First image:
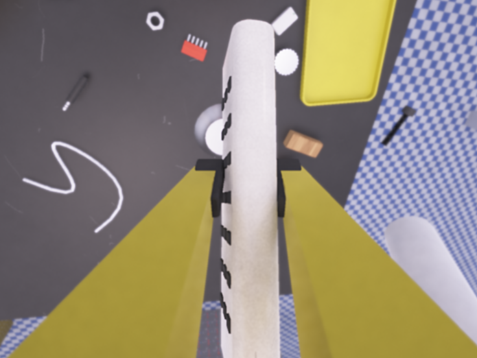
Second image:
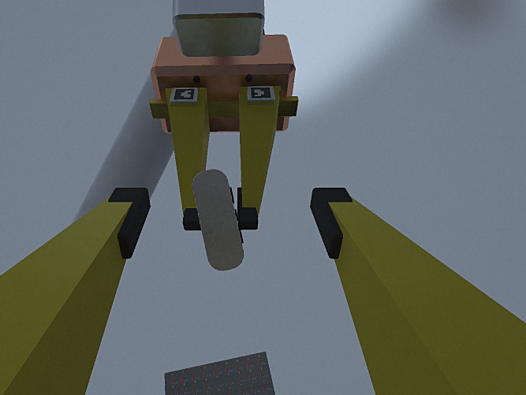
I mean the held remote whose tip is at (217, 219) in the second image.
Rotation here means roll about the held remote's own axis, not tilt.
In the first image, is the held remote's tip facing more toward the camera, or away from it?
Away

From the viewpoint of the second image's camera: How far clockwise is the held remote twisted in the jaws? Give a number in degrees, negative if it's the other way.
-12
